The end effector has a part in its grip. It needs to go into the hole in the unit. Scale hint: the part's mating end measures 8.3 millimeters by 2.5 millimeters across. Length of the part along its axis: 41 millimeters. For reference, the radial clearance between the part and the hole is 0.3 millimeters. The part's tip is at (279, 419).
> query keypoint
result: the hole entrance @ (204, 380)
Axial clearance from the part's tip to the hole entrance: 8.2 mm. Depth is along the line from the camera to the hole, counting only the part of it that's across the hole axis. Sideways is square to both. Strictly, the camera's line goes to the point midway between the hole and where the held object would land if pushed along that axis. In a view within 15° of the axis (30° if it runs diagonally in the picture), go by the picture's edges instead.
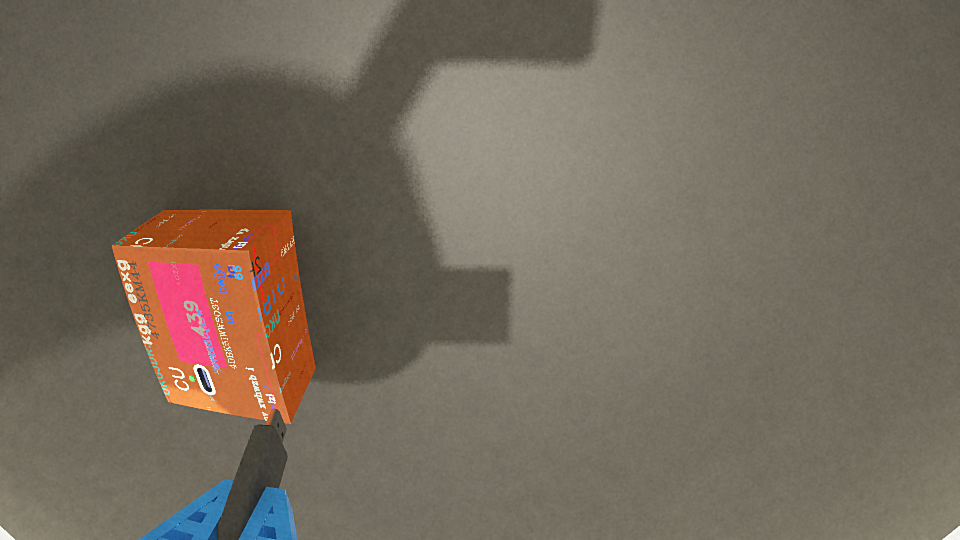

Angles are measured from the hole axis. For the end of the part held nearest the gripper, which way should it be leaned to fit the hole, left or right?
left
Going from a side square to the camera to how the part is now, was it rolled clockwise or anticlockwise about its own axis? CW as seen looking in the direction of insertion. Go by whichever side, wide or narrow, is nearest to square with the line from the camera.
anticlockwise
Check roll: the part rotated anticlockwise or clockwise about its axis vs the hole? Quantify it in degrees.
3° anticlockwise
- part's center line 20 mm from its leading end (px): (257, 485)
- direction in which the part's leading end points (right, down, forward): [-0.06, -0.49, 0.87]
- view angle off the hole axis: 53°
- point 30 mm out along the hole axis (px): (152, 460)
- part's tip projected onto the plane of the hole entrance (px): (289, 397)
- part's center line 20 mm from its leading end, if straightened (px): (251, 482)
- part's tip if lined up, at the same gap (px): (191, 399)
